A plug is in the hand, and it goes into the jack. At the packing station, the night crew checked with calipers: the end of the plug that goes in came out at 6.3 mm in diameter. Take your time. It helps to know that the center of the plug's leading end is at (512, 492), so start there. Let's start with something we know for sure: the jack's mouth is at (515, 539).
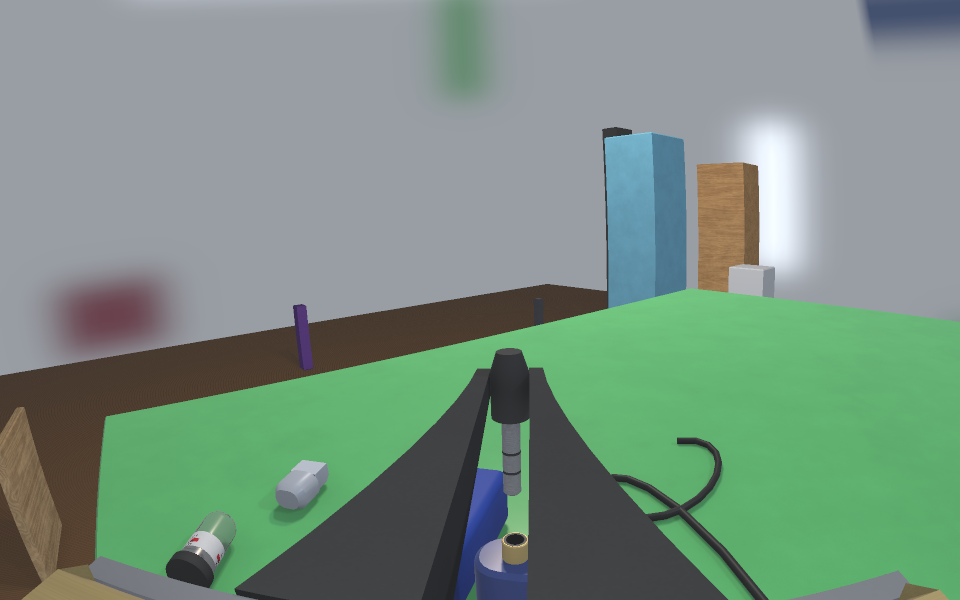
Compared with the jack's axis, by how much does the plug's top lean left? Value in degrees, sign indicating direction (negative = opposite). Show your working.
Tip at (512, 492)
50 mm back along its center line: (509, 359)
If it were straight, that would be at (509, 359)
The difference has a component of 0.0 px right
At about 3.09 px/mm, that's 0.0 / 3.09 = 0.0 mm
Its top leans asin(0.0 / 50) = 0° that way
So: 0
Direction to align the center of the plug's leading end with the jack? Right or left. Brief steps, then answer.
Tip at (512, 492), jack at (515, 539)
Gap along the axis ≈ 21.8 mm
Pushed straight in, it lands at (513, 540)
Its miss has a component of 1.9 px left
Scale that way ≈ 2.67 px/mm
Offset = 1.9 / 2.67 = 0.7 mm
So: right
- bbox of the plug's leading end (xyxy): [506, 489, 518, 496]
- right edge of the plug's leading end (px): (518, 492)
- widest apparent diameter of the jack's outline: 18 px
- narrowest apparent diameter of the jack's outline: 11 px
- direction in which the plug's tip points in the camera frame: [0.04, 0.98, 0.17]
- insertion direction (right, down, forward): [0.04, 0.98, 0.17]
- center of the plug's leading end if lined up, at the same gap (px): (514, 491)
